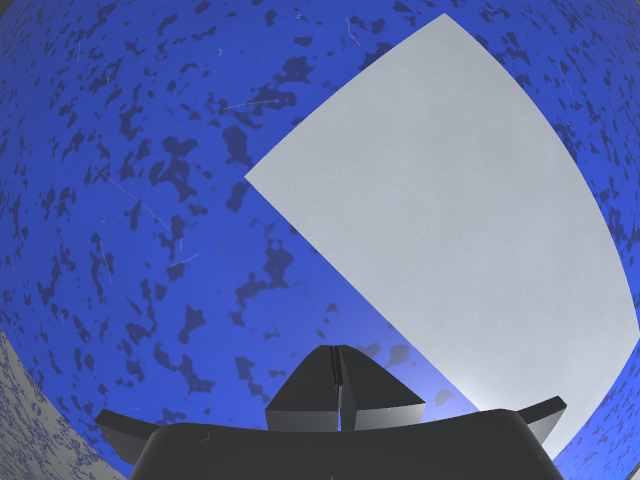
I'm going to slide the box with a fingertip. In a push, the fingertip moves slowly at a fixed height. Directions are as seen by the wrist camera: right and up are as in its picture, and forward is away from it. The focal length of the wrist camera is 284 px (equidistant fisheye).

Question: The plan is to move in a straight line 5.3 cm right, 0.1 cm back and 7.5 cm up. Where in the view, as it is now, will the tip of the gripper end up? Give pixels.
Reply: (464, 167)

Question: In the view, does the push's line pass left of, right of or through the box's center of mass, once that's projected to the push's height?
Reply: Left of it

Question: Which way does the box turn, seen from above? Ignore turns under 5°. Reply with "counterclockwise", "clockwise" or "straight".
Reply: clockwise

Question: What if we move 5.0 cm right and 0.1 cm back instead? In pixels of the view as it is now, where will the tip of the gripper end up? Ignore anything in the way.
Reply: (452, 349)

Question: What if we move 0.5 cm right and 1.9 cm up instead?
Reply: (347, 310)
